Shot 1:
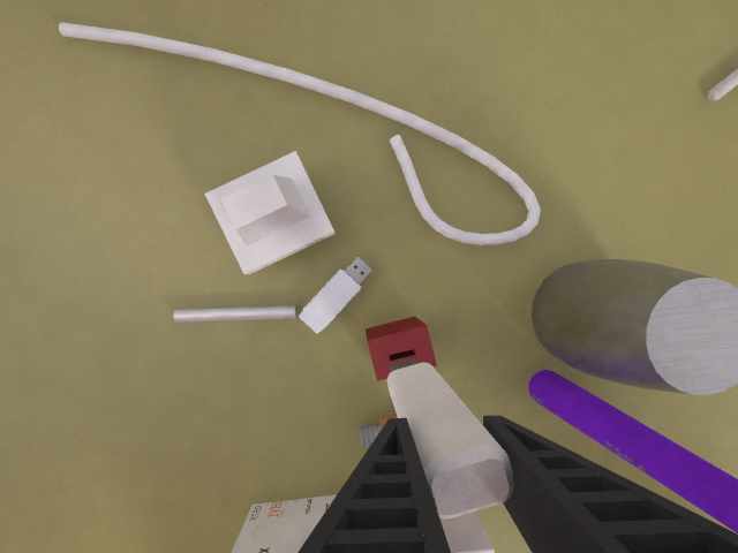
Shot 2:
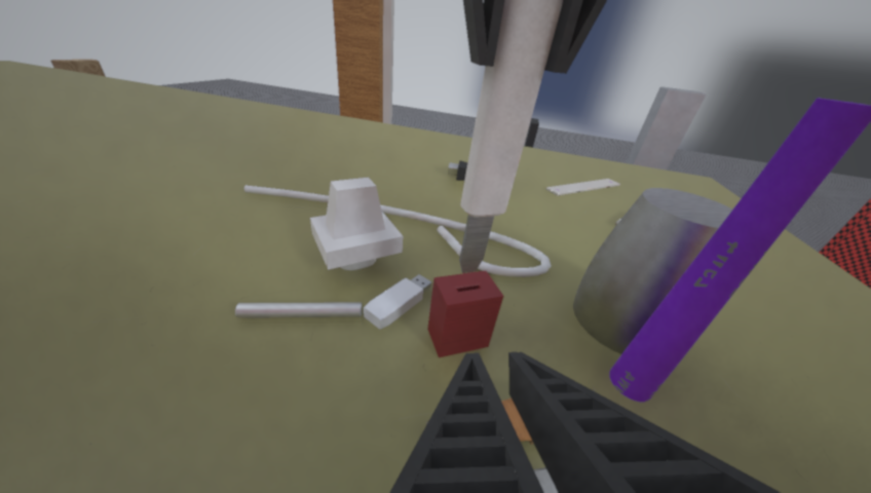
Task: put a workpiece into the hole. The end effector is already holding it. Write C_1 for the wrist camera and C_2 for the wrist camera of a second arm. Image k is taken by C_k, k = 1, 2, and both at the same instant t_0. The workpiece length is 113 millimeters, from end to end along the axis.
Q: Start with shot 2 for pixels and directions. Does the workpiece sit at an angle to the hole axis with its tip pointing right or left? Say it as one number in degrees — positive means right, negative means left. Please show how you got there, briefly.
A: Tip at (468, 271)
50 mm back along its center line: (489, 177)
If it were straight, that would be at (487, 177)
The difference has a component of 1.9 px right
At about 2.44 px/mm, that's 1.9 / 2.44 = 0.8 mm
Its tail end leans asin(0.8 / 50) = 1° that way, so its tip points left
=> -1
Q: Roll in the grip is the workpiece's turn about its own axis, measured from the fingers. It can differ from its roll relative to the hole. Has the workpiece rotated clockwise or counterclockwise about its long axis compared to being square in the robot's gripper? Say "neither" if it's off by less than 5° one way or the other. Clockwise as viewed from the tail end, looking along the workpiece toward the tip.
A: Counterclockwise
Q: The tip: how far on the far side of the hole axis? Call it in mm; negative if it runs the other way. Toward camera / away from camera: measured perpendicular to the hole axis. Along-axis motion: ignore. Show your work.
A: Shot 2: tip at (468, 271), hole at (468, 287)
Shot 1: tip at (400, 361), hole at (402, 355)
Let g be the gap along the axis, d the offset away from shot 2's camera, and s the offset to the right in shot 2
s ≈ -1.8 mm
In shot 2 it looks 7.7 mm out along the axis: 0.76 g + 0.65 d = 7.7
In shot 1 it looks 2.1 mm out along the axis: 0.23 g - 0.68 d + 0.69 s = 2.1
Solving: g = 11.1 mm, d = -1.2 mm
=> -1.2
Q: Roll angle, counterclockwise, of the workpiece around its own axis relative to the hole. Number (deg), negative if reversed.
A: 1
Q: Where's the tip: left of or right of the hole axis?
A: Left
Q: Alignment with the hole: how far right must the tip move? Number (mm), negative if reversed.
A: 1.8
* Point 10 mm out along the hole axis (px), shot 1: (404, 359)
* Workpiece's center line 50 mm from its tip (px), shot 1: (418, 392)
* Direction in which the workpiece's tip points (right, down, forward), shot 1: [-0.05, -0.02, 1.00]
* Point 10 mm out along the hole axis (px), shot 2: (472, 272)
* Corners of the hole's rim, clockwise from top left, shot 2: (456, 287), (479, 284), (481, 287), (458, 291)
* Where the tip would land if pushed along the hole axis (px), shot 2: (465, 288)
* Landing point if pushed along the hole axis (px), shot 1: (398, 356)
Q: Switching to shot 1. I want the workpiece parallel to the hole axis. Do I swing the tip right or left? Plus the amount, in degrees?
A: Right, 1°
